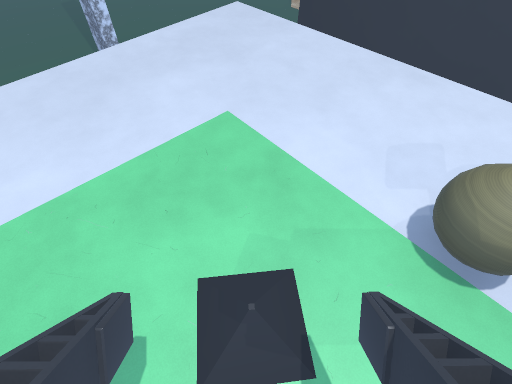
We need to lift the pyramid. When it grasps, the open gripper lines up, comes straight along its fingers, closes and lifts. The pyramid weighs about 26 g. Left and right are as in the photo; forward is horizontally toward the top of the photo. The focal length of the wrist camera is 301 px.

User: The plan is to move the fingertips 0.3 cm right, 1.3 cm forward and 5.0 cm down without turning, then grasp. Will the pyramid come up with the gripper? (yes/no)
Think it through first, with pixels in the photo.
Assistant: Open fingertips: (176, 322) and (331, 322)
Their height above the table: 1.4 cm
Way in: clear.
The fingers overlap it by 0.9 cm from their tips.
They meet a corner or a slope.
That's too steep for friction to hold.
Answer: no

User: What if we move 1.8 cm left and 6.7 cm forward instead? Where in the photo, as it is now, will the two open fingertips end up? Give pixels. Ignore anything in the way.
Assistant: (132, 169) and (291, 169)

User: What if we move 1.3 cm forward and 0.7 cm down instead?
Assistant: (146, 286) and (347, 286)

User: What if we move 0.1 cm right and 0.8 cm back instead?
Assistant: (129, 345) and (370, 343)

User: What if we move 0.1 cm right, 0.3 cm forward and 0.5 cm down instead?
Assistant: (140, 314) and (355, 313)

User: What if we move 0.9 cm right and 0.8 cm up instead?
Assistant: (155, 309) and (395, 308)

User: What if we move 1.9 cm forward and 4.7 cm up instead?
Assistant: (96, 177) and (395, 178)

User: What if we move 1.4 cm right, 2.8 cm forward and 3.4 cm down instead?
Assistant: (198, 280) and (355, 279)
